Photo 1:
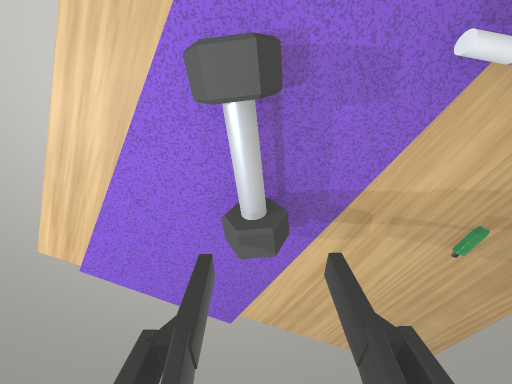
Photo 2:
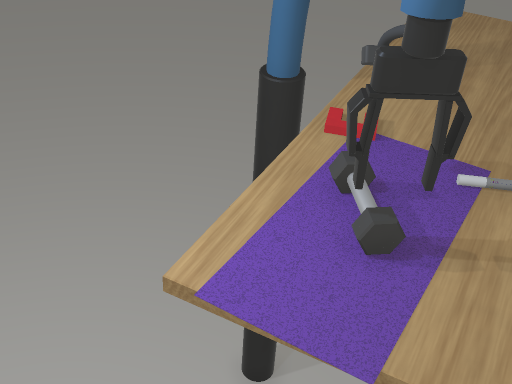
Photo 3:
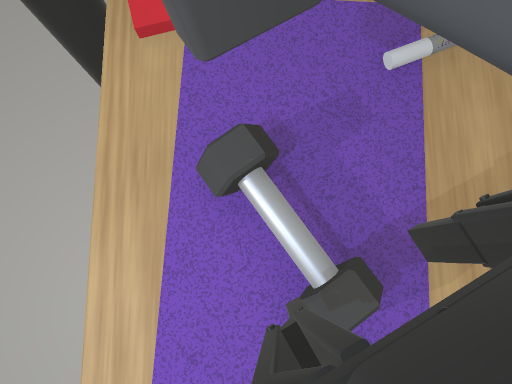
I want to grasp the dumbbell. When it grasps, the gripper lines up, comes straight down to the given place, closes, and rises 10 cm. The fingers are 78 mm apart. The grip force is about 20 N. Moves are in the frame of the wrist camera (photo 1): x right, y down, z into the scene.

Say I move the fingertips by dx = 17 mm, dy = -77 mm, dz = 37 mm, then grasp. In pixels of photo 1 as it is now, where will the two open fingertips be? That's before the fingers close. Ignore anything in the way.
[242, 162] and [332, 161]

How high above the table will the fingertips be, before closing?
21 mm

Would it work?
No

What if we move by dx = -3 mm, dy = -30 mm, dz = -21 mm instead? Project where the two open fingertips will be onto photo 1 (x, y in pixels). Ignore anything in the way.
[202, 228] and [333, 226]

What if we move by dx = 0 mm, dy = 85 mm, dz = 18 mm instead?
[218, 367] and [318, 366]

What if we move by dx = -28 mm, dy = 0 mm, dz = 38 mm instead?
[189, 250] and [279, 249]

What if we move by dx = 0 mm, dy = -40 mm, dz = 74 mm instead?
[228, 202] and [302, 202]
